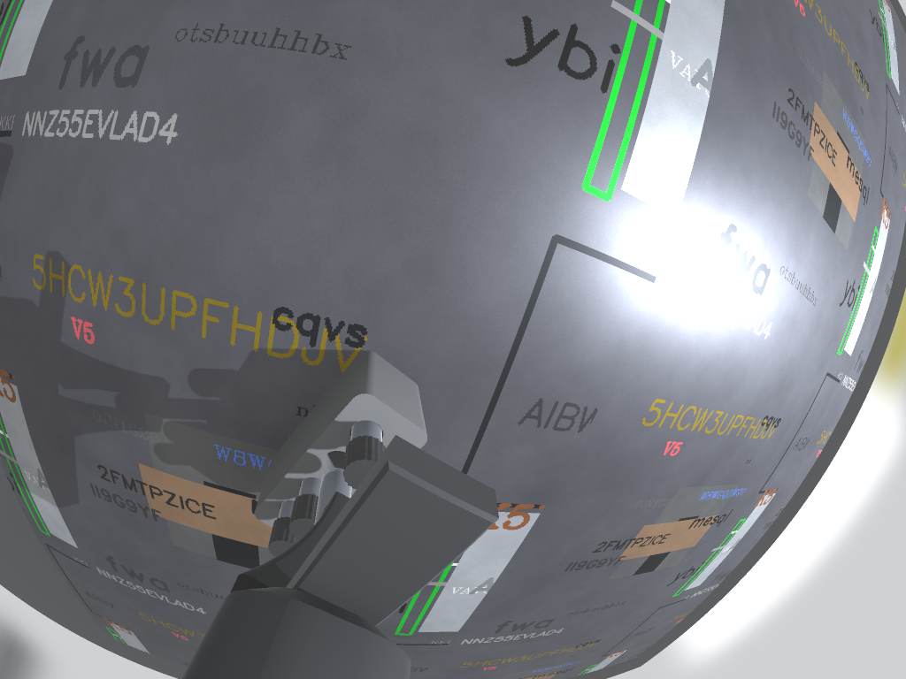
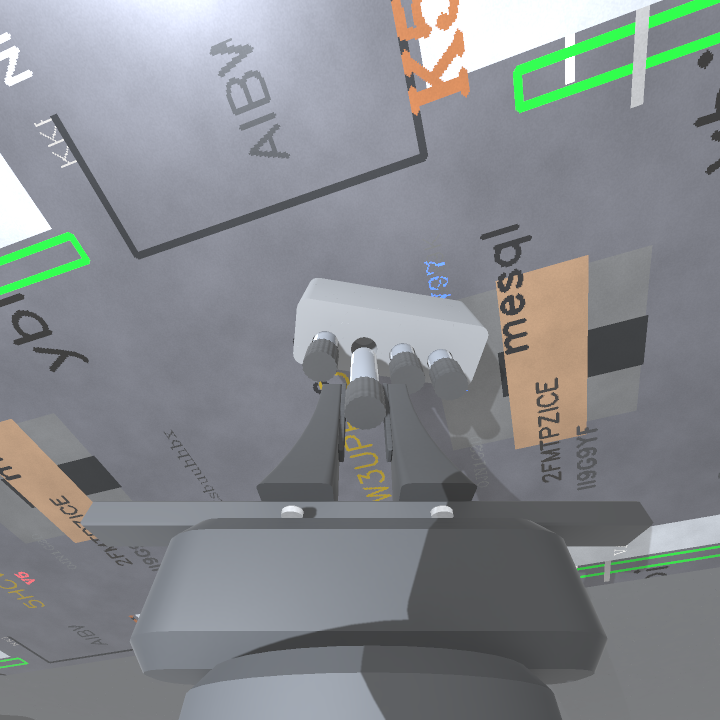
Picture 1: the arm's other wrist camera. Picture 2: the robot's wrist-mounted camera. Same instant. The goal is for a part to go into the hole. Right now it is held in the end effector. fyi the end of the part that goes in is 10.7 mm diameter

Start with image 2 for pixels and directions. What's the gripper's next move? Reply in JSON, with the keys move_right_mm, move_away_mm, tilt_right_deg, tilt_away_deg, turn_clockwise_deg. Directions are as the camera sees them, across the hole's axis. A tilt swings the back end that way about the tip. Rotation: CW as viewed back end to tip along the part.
{"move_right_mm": 0.1, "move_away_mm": 0.0, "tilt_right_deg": 0, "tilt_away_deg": 0, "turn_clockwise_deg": 0}
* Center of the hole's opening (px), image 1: (338, 463)
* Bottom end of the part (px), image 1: (337, 477)
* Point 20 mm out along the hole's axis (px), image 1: (334, 502)
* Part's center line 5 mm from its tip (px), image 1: (336, 487)
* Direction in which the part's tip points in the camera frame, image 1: [-0.18, -0.37, 0.91]
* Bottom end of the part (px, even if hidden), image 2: (363, 357)
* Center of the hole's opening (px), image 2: (364, 349)
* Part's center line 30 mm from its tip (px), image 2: (364, 398)
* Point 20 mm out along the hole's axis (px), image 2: (364, 371)
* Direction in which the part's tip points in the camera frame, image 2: [0.00, -0.47, 0.89]
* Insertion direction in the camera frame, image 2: [0.01, -0.46, 0.89]
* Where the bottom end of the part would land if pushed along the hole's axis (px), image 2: (363, 349)
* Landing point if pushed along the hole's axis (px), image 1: (338, 462)
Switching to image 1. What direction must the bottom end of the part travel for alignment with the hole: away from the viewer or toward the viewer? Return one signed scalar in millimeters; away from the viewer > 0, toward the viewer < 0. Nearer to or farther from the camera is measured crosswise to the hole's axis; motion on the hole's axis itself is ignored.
0.1
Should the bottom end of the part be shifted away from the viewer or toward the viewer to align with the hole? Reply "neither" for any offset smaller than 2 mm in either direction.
neither
